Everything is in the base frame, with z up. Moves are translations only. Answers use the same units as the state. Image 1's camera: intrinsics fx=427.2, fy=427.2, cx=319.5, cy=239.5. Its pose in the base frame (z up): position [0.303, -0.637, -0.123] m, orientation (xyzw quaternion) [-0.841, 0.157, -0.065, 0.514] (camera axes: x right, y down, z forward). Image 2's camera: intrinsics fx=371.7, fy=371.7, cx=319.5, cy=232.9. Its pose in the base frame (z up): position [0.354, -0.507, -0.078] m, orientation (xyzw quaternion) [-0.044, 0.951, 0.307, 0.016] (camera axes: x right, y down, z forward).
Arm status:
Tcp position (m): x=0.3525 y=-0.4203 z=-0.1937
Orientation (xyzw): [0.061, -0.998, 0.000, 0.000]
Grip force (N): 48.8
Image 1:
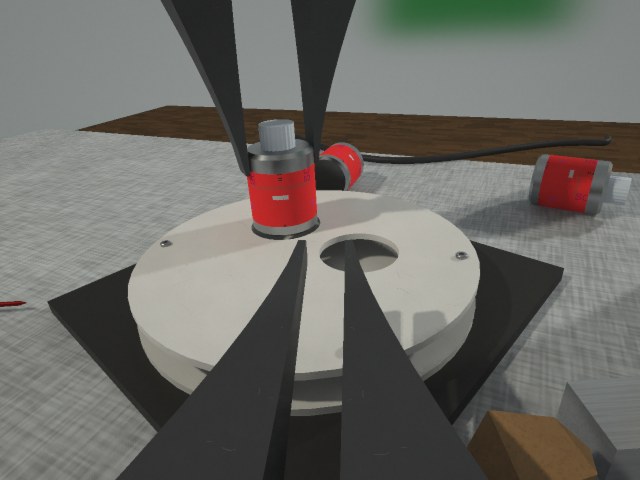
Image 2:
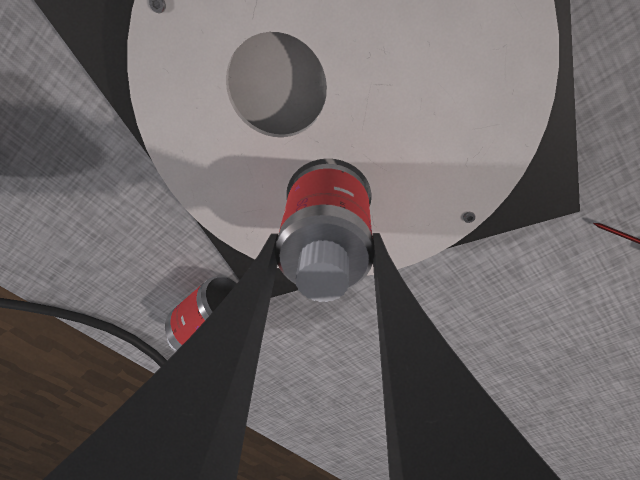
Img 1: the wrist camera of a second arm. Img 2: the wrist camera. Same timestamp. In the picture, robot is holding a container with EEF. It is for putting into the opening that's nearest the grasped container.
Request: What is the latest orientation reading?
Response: [0.061, -0.998, 0.000, 0.000]

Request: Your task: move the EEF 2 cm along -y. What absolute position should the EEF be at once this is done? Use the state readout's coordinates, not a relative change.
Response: x=0.3525 y=-0.4403 z=-0.1937

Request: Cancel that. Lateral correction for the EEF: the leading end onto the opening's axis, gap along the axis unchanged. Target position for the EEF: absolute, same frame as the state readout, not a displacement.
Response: x=0.3525 y=-0.4203 z=-0.1937
